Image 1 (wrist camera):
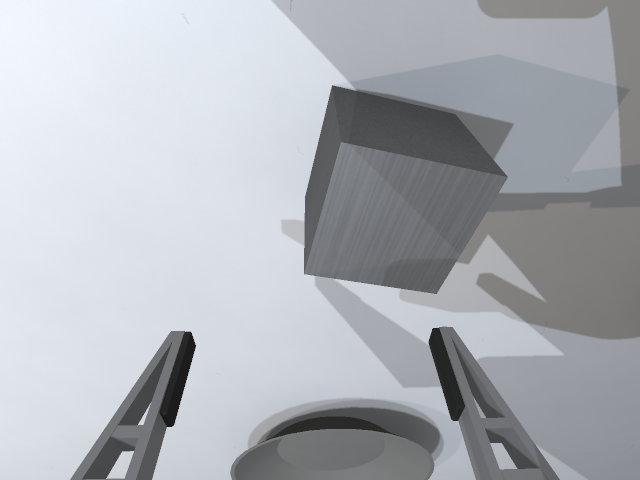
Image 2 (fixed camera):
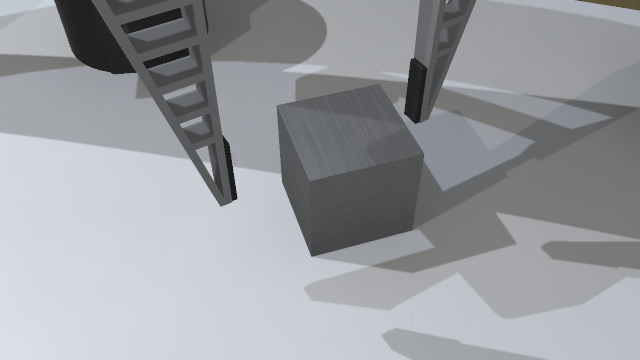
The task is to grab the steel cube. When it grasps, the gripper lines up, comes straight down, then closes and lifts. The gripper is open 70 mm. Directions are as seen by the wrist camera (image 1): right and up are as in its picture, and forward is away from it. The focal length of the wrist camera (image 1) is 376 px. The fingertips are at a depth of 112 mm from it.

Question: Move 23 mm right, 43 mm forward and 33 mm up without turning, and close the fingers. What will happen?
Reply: It slips out as the fingers close.

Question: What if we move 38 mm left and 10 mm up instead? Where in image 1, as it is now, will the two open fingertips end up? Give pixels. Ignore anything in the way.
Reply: (65, 305) and (303, 302)

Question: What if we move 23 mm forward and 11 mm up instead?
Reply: (215, 290) and (411, 287)

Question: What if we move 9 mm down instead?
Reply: (194, 370) and (429, 365)

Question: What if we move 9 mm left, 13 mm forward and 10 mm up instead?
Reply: (180, 297) and (392, 294)

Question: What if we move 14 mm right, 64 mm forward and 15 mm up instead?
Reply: (270, 270) and (420, 269)

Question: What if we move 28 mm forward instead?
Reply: (219, 318) and (407, 315)

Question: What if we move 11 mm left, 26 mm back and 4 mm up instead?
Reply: (108, 350) and (416, 345)
